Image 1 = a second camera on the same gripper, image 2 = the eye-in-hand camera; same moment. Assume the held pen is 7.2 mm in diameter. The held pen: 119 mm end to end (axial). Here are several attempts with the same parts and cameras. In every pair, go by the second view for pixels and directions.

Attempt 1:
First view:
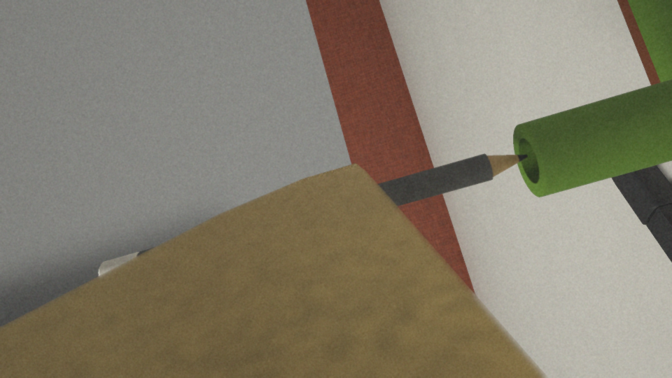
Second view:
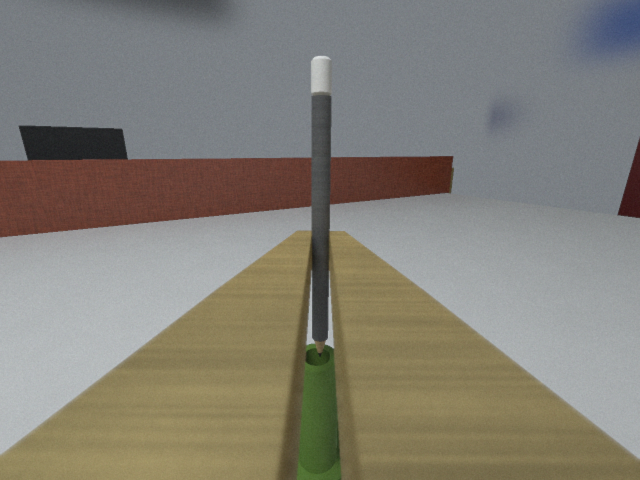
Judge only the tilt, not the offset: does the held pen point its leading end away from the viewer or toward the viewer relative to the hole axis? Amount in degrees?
0°
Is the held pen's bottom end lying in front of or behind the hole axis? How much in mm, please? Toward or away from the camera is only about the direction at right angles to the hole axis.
0.1 mm in front
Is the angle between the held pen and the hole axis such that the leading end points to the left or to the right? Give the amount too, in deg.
0°
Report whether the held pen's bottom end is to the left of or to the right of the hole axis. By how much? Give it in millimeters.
1.5 mm right
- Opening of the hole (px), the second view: (316, 356)
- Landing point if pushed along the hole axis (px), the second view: (319, 356)

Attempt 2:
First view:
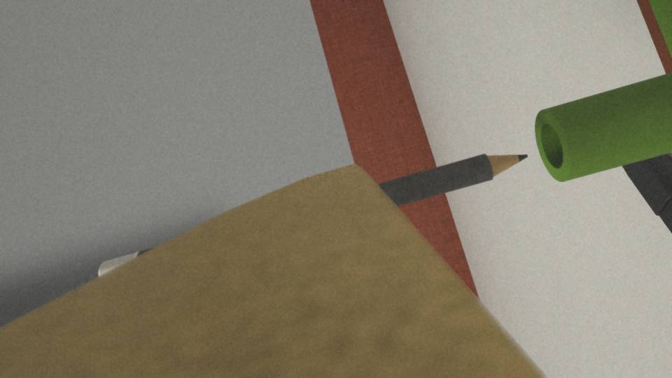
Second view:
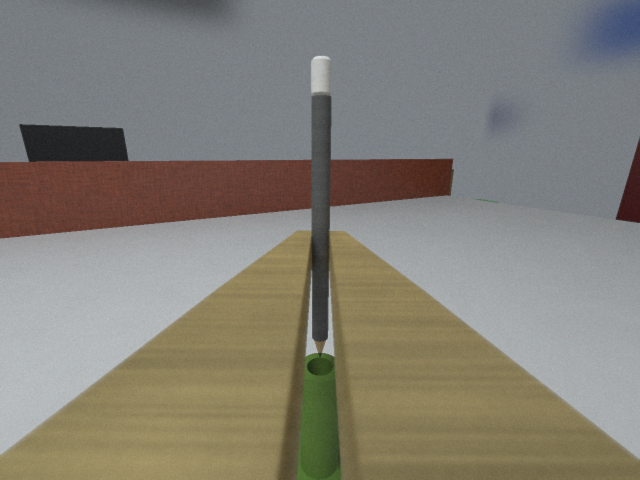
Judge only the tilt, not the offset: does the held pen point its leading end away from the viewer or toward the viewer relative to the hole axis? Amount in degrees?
0°
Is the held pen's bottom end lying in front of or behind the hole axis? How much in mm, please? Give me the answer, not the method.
2.5 mm in front
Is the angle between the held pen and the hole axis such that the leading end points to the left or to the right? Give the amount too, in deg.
0°
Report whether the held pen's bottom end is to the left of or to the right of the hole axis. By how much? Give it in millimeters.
0.1 mm right
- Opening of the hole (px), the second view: (319, 366)
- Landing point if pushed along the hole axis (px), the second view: (319, 370)

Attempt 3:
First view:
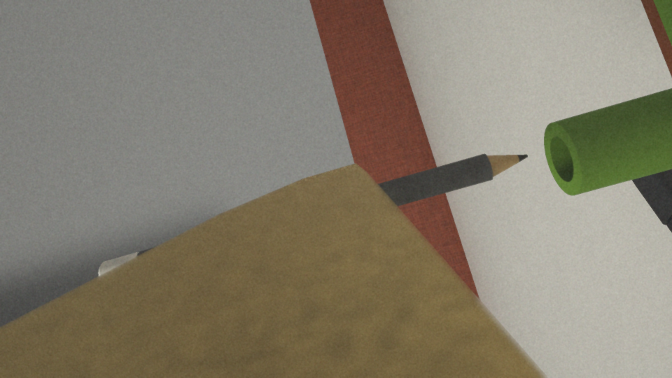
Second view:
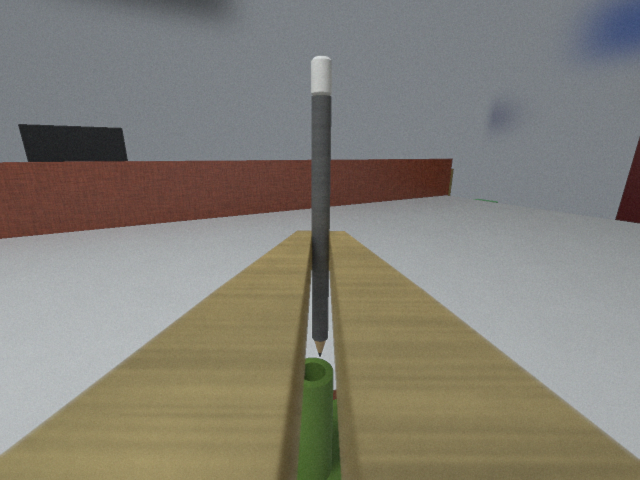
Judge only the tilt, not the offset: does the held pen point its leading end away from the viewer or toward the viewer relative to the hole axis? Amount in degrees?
0°
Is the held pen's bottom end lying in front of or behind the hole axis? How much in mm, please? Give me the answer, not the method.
0.2 mm in front
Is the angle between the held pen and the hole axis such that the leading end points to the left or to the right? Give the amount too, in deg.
0°
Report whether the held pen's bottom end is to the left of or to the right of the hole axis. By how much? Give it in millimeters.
3.5 mm right
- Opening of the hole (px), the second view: (312, 371)
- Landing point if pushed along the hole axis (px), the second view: (319, 371)

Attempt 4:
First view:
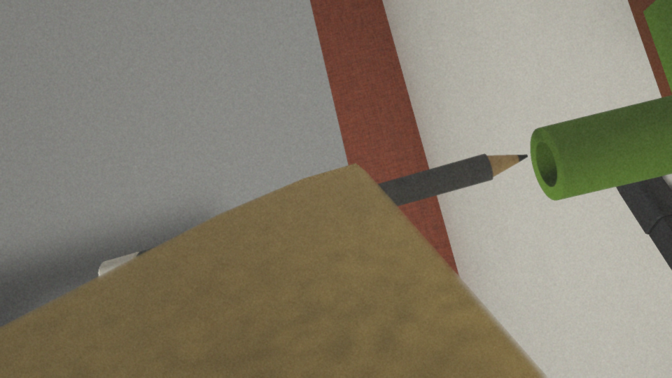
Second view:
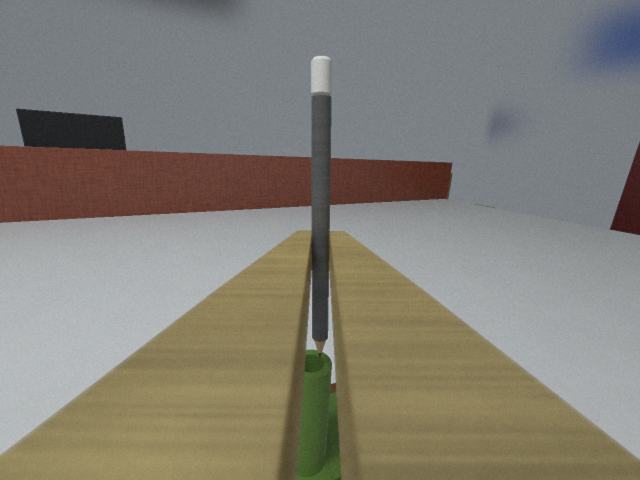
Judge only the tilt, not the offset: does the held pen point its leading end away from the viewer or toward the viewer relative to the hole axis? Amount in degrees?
0°
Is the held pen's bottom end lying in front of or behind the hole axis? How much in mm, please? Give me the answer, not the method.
1.5 mm in front
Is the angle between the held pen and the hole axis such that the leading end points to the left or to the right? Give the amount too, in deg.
2° right
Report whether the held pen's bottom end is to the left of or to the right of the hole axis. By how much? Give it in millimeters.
4.0 mm right
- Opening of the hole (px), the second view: (310, 363)
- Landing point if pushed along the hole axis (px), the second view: (319, 365)

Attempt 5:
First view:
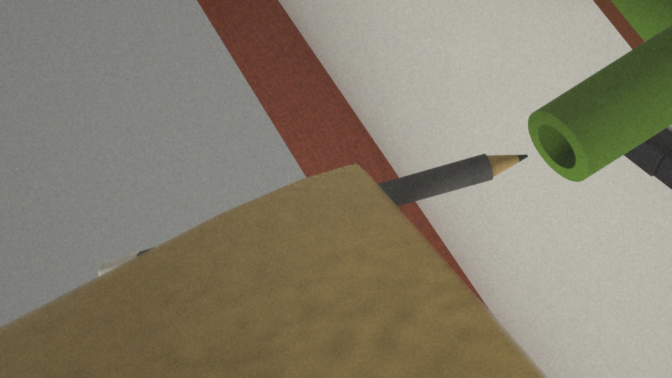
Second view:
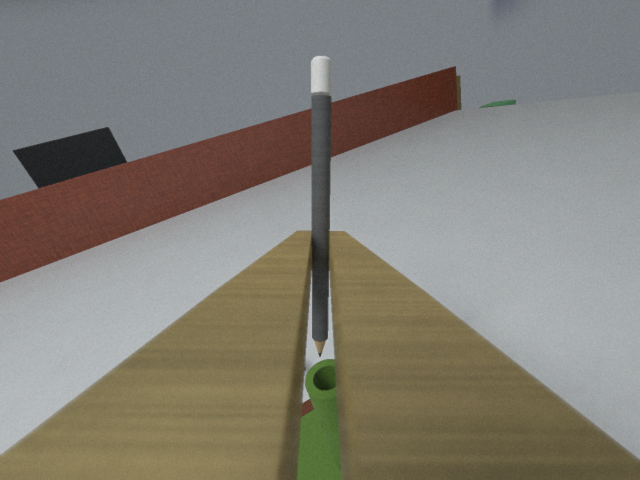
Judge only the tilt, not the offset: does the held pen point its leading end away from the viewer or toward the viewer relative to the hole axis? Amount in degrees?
6° toward
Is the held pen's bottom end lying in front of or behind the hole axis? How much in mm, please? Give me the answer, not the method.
9.5 mm behind
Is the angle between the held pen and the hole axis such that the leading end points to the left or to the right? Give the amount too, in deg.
16° left
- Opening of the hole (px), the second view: (326, 377)
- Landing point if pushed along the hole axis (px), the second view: (321, 361)

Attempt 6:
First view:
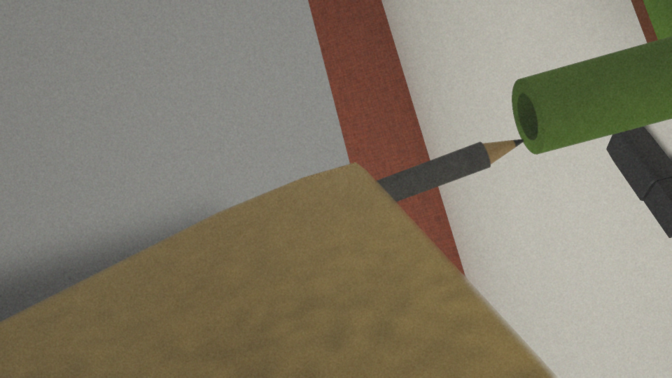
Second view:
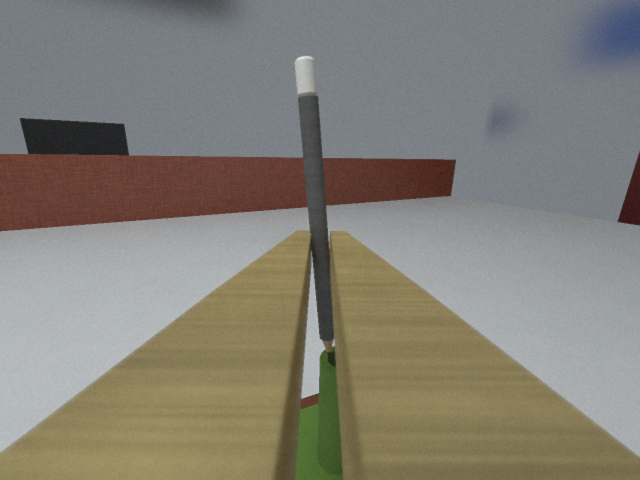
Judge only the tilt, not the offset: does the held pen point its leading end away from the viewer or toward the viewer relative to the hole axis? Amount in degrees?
1° away
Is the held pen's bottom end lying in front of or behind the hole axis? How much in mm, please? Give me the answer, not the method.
0.8 mm in front
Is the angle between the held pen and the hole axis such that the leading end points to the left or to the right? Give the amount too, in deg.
6° right
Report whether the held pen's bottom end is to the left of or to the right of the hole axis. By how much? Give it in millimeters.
5.5 mm left
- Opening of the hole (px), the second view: (341, 359)
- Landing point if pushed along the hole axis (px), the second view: (329, 359)
